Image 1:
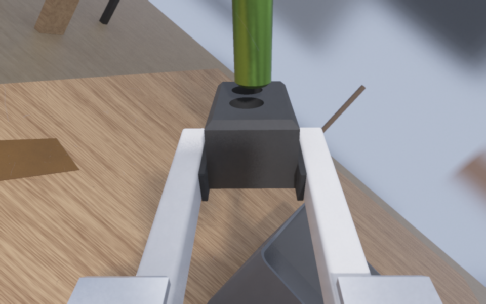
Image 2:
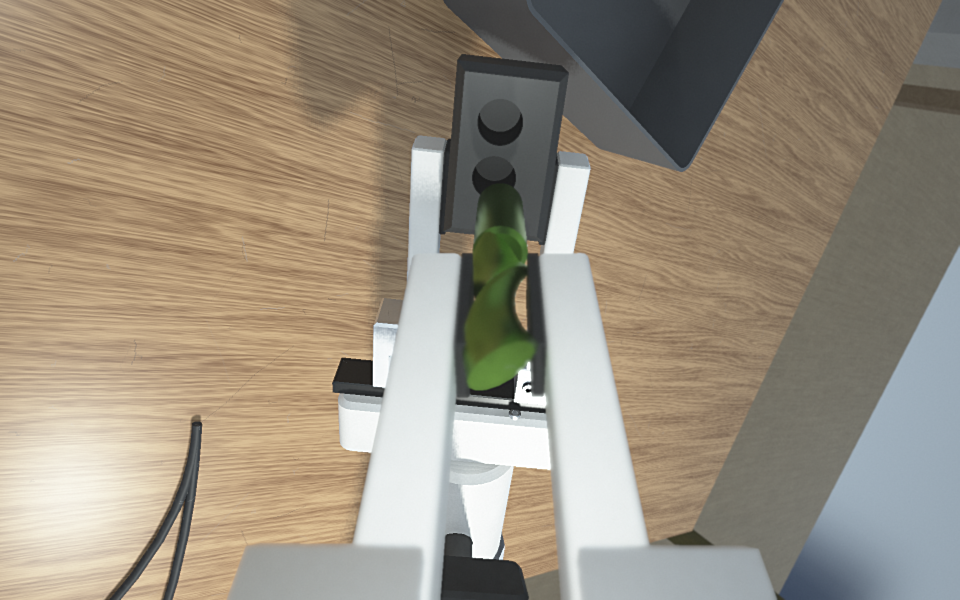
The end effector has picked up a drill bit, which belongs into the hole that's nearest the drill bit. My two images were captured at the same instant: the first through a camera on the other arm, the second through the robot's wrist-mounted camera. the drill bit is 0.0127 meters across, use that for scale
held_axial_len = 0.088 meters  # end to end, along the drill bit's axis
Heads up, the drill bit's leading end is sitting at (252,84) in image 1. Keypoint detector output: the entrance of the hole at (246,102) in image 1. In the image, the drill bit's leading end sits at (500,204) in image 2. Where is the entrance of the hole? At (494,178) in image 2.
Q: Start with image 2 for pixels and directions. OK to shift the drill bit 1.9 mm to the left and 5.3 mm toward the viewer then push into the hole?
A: Yes. It's already straight, so go ahead.
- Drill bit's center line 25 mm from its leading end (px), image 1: (252,4)
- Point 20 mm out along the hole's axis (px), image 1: (245,46)
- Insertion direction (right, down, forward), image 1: [0.01, 0.88, 0.47]
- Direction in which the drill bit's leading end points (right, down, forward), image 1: [0.01, 0.88, 0.47]
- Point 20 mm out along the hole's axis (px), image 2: (493,197)
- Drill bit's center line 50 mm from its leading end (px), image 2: (500,272)
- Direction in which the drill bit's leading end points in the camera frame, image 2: [0.01, -0.43, 0.90]
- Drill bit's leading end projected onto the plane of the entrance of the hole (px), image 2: (500,195)
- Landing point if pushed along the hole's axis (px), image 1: (253,107)
